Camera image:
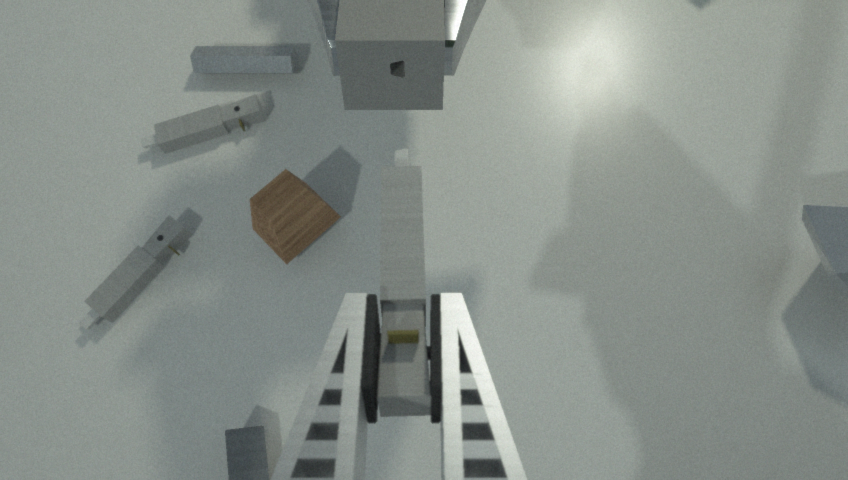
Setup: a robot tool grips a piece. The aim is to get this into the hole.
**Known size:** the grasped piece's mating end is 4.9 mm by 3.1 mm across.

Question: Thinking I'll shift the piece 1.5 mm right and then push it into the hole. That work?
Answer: Not yet. That move goes the wrong way. Move the piece 1.5 mm left. Then push it straight in.
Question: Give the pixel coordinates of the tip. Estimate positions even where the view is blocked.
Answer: [401, 155]
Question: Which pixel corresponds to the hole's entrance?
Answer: [397, 69]
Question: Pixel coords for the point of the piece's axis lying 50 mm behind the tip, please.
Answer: [404, 373]
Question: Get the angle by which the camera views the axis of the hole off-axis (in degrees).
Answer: 42°
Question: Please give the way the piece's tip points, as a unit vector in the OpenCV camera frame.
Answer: [-0.03, -0.83, 0.55]
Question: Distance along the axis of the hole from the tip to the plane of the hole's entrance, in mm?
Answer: 26.7 mm
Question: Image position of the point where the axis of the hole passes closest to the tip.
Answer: [394, 154]
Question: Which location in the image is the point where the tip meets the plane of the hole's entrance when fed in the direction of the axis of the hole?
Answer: [403, 69]
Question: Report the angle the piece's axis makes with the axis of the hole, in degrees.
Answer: 2°
